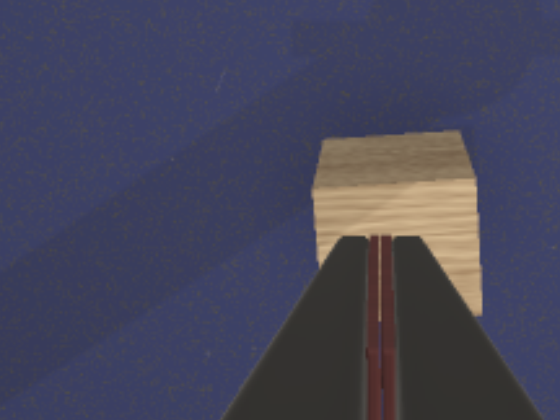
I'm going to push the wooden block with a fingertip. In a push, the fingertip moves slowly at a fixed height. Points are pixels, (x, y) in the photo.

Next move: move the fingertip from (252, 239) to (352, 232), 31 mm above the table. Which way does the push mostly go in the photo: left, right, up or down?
right

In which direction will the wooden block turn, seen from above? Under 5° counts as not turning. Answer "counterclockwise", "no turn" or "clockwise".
no turn
